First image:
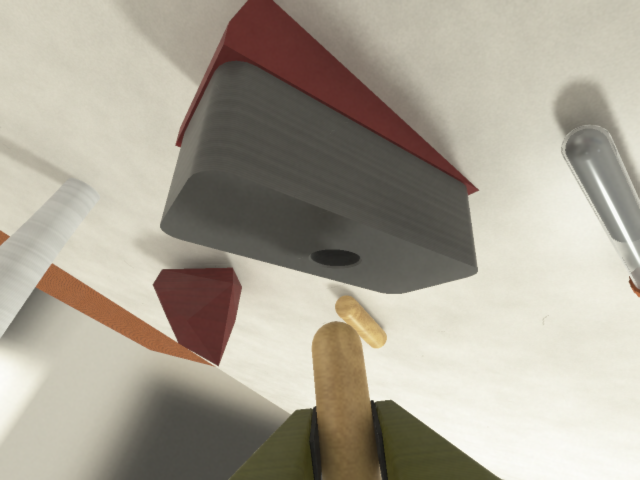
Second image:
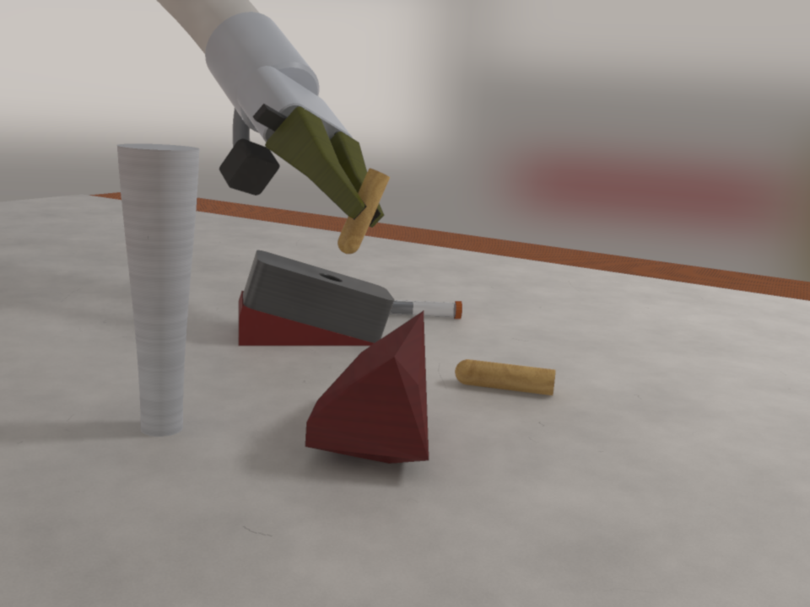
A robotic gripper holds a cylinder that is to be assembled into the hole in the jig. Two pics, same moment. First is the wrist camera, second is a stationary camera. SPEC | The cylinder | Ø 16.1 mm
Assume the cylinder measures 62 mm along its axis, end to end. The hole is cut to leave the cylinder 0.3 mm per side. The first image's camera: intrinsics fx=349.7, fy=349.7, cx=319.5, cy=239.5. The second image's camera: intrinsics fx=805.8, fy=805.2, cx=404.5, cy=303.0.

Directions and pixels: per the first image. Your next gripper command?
Tilt the cylinder's tail end 9° to the left, pivoting on its tip. Move the cylinder 4.6 mm toward the viewer. Then slide it straight in.
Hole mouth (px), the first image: (335, 259)
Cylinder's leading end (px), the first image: (334, 322)
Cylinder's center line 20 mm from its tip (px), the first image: (341, 388)
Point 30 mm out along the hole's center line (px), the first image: (331, 352)
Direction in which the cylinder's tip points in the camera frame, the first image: [-0.10, -0.90, 0.42]
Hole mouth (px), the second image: (330, 277)
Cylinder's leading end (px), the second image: (344, 253)
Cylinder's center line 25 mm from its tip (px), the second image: (358, 220)
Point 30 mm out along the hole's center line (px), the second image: (344, 237)
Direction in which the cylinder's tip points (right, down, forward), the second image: [-0.40, 0.91, 0.05]
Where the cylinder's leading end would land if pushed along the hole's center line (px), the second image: (335, 279)
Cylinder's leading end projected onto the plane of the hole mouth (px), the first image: (336, 264)
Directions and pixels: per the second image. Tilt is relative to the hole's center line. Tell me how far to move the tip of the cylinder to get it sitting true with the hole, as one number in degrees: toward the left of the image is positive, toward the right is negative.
-5°
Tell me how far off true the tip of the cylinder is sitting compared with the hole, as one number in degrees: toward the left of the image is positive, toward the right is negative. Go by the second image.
5°
